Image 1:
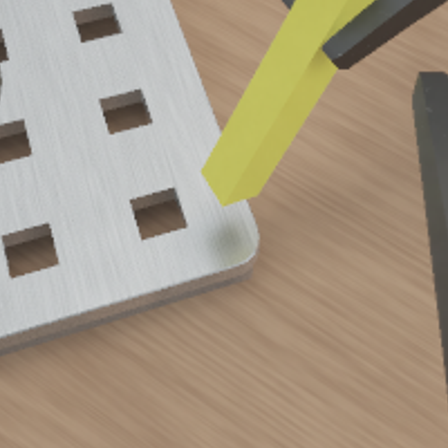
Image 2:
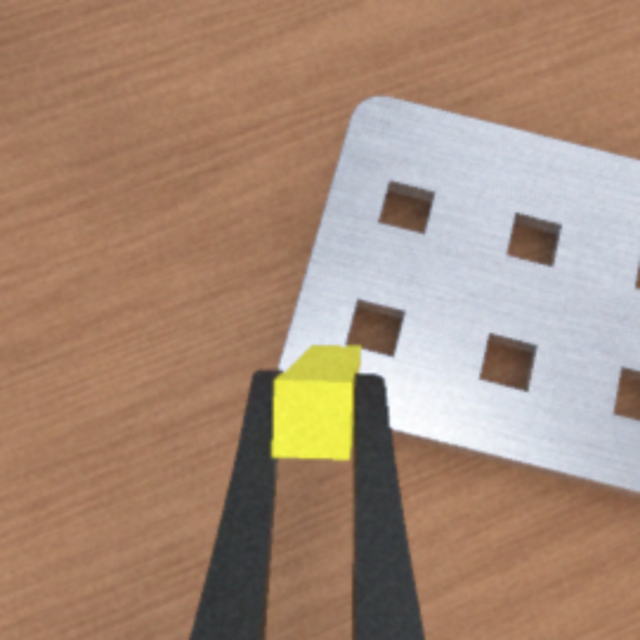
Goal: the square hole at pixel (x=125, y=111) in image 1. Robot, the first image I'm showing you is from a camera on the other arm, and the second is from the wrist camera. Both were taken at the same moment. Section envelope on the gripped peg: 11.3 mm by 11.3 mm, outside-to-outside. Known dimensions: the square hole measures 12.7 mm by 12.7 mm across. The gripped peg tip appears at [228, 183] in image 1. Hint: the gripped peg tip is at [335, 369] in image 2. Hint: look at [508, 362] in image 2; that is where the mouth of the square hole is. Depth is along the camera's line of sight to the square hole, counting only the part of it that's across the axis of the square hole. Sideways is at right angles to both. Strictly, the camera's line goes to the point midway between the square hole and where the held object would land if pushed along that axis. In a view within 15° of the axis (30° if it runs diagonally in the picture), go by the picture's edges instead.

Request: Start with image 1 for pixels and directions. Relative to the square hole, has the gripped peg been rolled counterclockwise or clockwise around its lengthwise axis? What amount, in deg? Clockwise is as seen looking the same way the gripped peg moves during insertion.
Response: counterclockwise, 13°

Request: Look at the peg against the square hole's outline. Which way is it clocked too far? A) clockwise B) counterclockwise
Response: B

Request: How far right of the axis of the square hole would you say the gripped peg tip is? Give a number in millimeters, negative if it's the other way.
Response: 26.8

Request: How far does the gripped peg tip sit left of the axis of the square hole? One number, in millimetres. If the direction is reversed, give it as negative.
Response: -26.8

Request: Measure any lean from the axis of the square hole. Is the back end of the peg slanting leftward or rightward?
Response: It slants rightward.

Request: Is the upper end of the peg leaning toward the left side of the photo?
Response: No

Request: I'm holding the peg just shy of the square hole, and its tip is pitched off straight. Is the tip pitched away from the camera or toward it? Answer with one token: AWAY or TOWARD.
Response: TOWARD

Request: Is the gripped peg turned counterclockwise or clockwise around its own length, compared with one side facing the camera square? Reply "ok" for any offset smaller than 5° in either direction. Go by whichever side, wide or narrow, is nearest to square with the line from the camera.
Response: clockwise

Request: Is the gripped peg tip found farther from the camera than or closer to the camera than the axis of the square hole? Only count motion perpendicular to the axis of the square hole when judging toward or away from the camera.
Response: closer

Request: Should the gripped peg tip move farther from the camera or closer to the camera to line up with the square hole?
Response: farther

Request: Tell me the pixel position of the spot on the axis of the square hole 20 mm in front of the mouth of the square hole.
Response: [121, 69]

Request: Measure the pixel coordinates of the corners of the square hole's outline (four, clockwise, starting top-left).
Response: [98, 99], [141, 88], [153, 123], [109, 135]

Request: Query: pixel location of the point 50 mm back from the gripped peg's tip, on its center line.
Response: [306, 52]

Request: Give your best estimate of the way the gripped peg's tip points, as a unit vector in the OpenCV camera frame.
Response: [-0.37, 0.68, 0.63]

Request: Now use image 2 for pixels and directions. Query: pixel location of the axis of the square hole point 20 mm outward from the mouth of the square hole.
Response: [526, 339]

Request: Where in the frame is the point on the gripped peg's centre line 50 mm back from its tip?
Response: [322, 397]

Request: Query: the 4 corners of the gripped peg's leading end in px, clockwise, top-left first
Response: [312, 344], [361, 346], [359, 395], [310, 393]

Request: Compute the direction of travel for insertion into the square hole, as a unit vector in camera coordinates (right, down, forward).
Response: [-0.06, 0.29, 0.96]

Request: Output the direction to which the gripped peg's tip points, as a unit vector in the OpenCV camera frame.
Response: [0.01, -0.06, 1.00]

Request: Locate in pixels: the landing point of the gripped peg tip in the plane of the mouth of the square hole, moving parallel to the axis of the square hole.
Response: [334, 387]

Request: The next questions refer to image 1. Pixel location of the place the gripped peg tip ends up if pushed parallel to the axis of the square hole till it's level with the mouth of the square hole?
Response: [227, 214]
